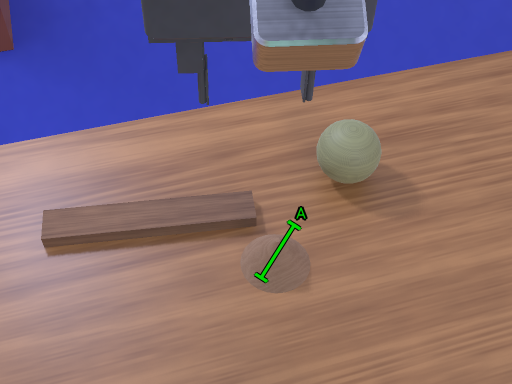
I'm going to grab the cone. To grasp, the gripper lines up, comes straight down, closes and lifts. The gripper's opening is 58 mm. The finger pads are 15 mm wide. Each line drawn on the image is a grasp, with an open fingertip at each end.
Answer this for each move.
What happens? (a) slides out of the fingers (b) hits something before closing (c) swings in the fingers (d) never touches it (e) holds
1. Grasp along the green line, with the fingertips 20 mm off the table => a
